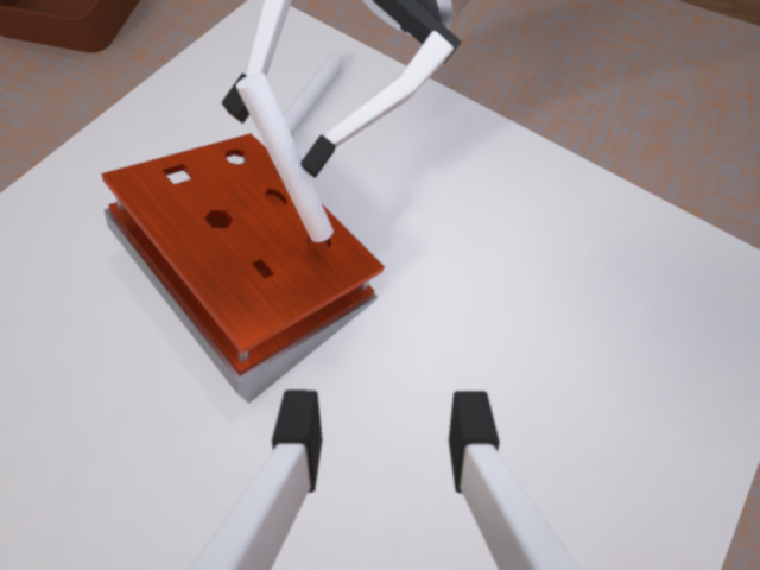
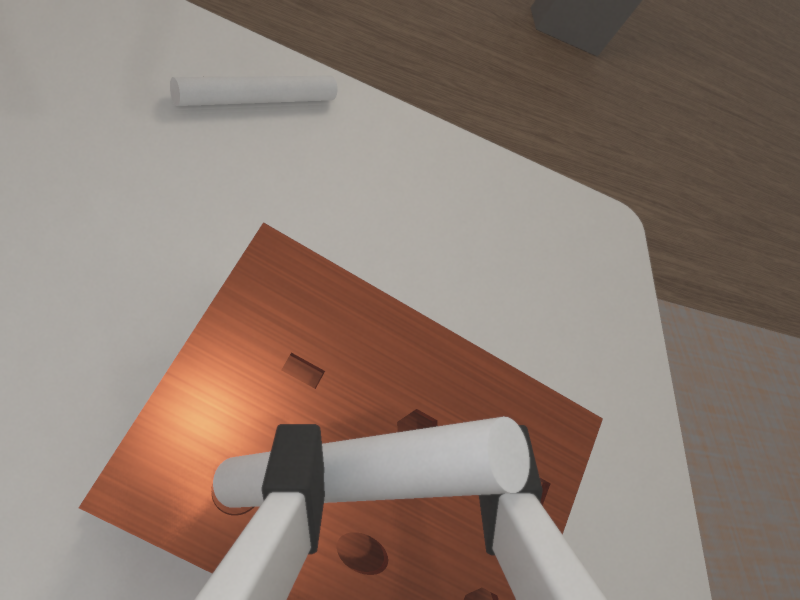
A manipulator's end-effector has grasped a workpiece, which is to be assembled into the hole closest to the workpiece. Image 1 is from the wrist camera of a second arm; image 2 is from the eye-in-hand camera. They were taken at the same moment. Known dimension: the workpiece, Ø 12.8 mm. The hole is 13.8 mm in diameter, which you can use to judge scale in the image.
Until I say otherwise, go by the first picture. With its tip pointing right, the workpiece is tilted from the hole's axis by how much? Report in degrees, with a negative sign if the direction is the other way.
31
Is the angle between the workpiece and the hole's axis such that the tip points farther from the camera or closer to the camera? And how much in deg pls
3 degrees closer
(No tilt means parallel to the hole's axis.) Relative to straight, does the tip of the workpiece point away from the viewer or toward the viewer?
toward
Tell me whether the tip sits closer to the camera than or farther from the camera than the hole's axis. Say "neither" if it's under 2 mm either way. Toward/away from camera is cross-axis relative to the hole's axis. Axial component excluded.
Closer
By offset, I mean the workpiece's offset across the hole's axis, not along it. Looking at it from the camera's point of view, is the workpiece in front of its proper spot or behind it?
front
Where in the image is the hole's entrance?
(319, 242)
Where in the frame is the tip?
(321, 234)
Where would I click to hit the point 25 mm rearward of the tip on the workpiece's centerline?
(304, 197)
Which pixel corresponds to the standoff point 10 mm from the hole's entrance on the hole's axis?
(322, 229)
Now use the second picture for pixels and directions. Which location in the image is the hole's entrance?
(237, 489)
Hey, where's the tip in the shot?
(234, 481)
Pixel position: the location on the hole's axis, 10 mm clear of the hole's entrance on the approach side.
(238, 491)
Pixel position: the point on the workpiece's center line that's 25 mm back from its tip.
(293, 476)
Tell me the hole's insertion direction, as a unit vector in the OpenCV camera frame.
[-0.28, 0.24, 0.93]
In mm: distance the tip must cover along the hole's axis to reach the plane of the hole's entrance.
9.3 mm
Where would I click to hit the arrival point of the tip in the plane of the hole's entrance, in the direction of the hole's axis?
(234, 480)
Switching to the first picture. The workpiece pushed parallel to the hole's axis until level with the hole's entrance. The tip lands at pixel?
(319, 245)
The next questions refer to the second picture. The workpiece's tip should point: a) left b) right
b
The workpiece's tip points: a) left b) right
a
